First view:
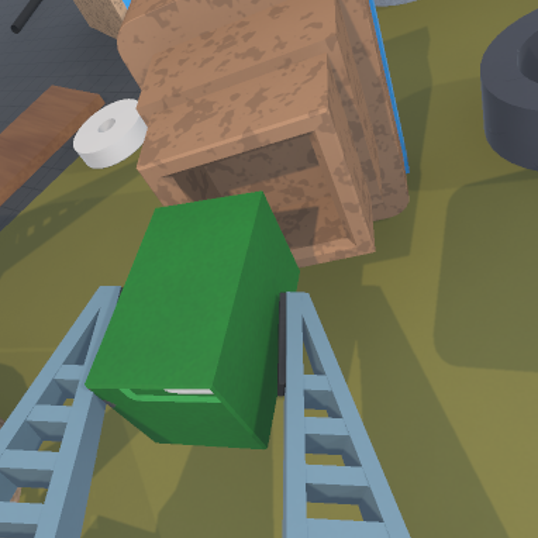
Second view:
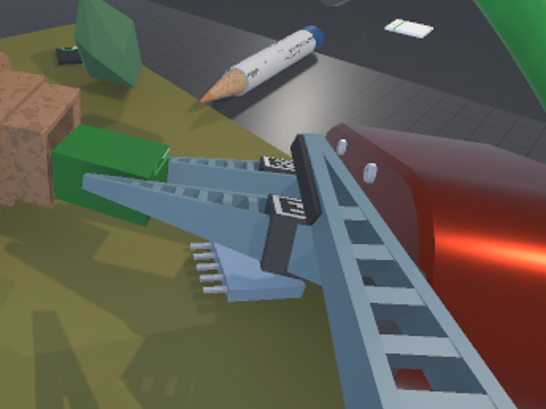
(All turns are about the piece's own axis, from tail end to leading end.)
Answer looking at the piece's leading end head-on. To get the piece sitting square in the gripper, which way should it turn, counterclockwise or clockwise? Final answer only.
counterclockwise

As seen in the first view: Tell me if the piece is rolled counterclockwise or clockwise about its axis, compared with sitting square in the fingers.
counterclockwise

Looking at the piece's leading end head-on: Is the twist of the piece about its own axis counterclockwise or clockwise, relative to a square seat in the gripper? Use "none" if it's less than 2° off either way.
clockwise
